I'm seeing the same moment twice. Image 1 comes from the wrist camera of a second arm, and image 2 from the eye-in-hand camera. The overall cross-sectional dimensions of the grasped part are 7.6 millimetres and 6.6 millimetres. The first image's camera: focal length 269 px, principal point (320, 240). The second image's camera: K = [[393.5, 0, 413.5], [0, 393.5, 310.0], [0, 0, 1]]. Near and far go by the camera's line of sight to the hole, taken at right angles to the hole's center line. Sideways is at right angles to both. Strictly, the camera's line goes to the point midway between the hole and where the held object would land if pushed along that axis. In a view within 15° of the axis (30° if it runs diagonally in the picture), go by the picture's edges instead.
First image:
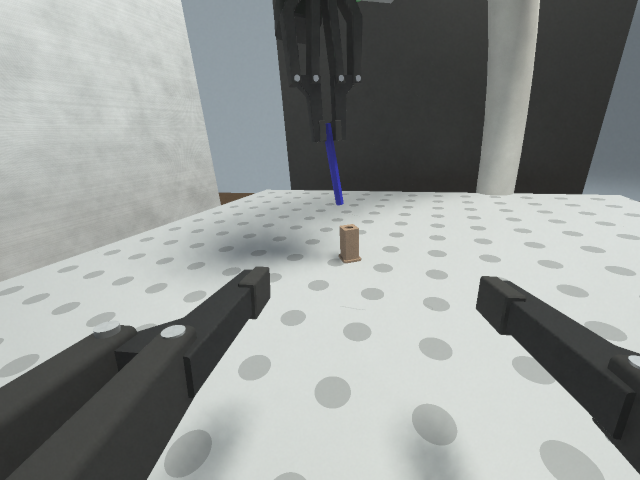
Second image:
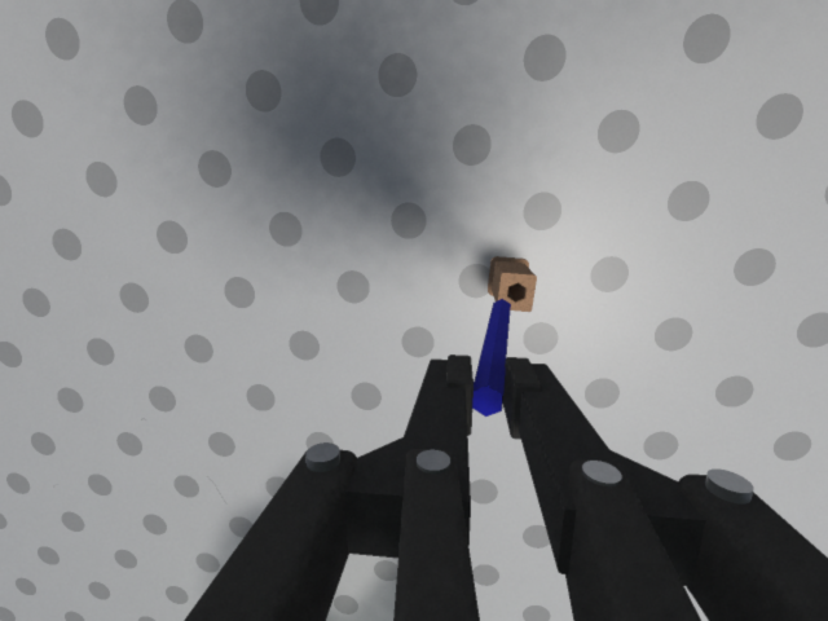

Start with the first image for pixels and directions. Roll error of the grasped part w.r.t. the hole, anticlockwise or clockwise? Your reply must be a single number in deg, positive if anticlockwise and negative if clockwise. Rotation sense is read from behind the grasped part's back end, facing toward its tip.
4
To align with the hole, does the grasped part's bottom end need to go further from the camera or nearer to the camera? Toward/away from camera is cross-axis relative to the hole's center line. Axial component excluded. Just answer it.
further
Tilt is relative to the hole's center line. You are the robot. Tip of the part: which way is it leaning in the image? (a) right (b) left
a
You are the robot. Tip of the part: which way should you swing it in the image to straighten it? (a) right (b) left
b
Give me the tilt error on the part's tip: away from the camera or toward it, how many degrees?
Away from the camera, 4°
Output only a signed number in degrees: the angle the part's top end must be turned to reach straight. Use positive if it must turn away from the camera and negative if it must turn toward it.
4
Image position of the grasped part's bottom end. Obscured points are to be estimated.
(339, 204)
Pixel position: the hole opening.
(348, 227)
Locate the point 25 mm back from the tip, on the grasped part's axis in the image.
(335, 178)
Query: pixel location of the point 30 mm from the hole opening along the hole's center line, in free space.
(348, 197)
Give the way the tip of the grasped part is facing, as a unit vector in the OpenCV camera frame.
[0.19, 0.90, 0.40]
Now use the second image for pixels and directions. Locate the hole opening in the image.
(516, 292)
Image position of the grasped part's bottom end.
(501, 307)
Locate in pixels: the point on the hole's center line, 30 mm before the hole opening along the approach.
(528, 312)
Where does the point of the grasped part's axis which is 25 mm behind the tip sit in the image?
(498, 329)
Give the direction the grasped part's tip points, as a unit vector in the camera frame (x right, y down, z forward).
[0.25, -0.28, 0.93]
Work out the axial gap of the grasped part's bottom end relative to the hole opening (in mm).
24.7
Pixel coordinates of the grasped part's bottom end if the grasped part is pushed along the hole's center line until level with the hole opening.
(496, 292)
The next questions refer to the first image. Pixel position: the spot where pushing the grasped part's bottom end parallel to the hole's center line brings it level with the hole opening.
(340, 228)
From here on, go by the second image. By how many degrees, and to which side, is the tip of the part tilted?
7° to the right
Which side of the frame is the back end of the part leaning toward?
Left
